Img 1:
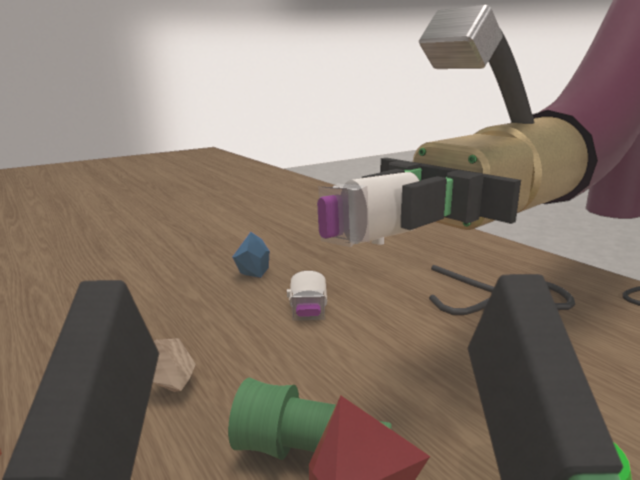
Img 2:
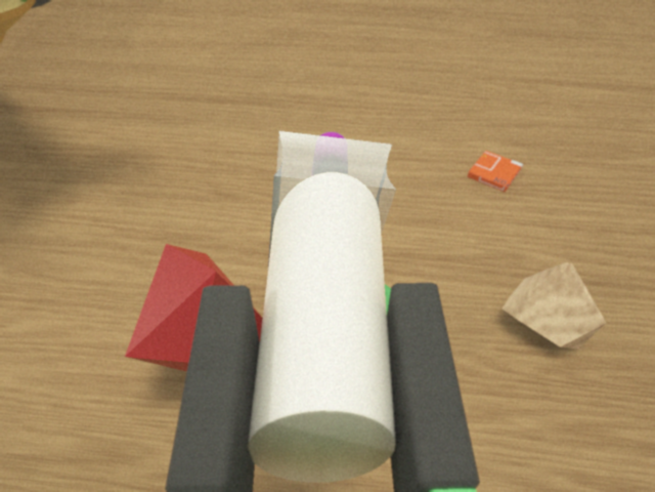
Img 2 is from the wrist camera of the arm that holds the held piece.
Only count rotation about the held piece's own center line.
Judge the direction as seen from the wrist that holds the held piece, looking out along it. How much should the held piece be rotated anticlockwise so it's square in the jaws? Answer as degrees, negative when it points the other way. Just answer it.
7
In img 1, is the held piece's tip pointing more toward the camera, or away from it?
toward
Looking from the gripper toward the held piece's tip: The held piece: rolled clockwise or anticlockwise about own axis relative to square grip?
clockwise
